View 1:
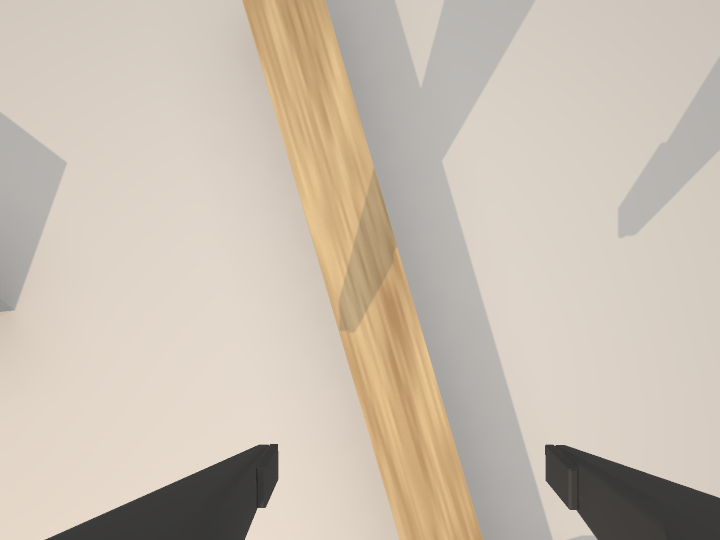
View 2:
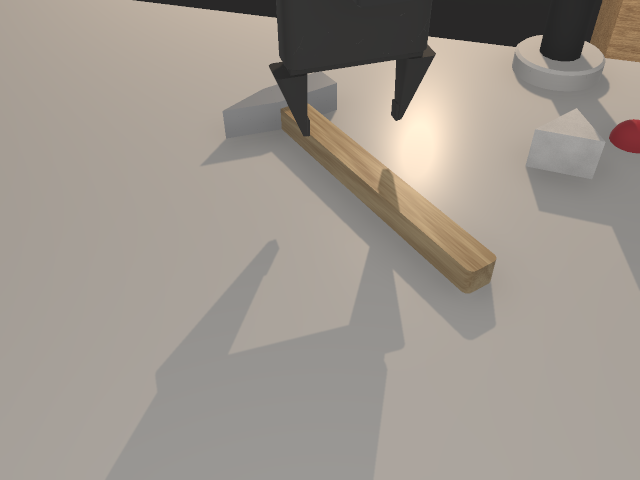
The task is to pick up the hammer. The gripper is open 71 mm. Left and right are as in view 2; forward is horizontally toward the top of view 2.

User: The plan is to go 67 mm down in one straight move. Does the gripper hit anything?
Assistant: Yes
